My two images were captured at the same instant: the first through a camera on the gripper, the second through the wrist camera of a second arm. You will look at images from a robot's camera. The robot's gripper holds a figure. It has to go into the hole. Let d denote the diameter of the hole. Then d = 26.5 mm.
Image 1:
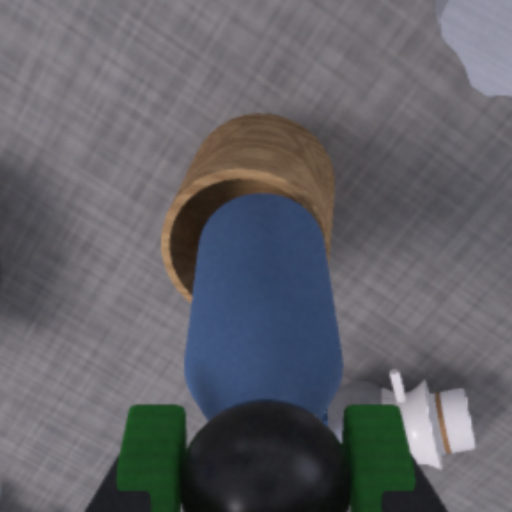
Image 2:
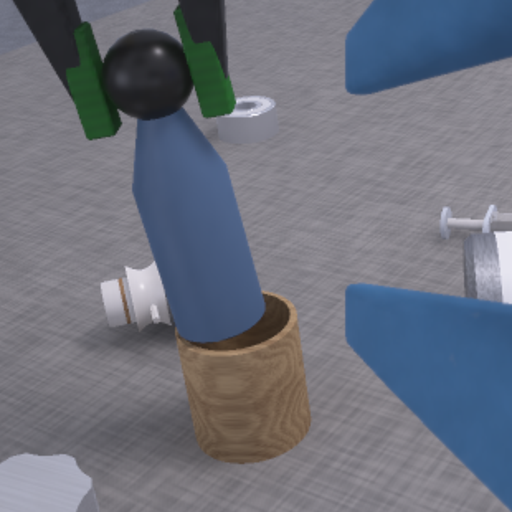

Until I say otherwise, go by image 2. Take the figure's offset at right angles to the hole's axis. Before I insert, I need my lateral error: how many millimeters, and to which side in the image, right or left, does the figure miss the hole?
3.2 mm, left
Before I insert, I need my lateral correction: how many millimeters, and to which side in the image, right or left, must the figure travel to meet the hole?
3.2 mm, right
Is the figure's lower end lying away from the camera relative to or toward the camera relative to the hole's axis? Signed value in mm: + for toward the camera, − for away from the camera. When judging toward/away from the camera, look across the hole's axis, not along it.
0.0
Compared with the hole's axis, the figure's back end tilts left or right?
left
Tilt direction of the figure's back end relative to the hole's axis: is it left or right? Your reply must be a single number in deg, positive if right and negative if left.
-6
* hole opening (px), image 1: [244, 251]
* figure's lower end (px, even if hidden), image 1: [261, 252]
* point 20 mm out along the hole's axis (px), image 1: [229, 306]
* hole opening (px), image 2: [235, 320]
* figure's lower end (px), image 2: [221, 318]
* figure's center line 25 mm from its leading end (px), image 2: [194, 227]
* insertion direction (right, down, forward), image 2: [0.09, 0.90, 0.44]
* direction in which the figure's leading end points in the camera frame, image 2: [0.19, 0.88, 0.43]
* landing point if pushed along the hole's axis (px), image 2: [222, 322]
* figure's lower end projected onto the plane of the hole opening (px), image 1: [262, 249]
